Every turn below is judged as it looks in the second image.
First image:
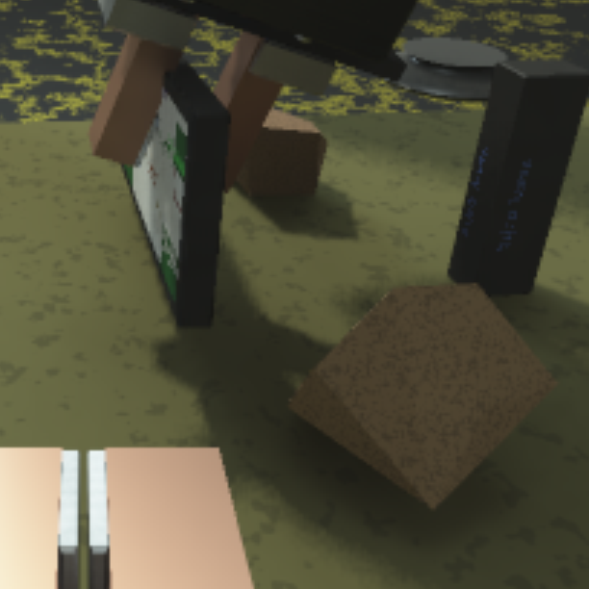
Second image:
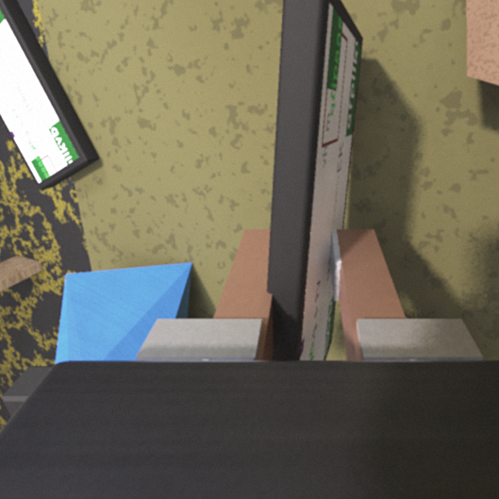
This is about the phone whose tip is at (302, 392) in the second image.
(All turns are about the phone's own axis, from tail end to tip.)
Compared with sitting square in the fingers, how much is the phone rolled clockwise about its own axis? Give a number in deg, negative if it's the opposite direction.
18

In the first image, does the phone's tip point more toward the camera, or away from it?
Toward

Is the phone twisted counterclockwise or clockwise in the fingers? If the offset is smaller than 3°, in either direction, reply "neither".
Clockwise
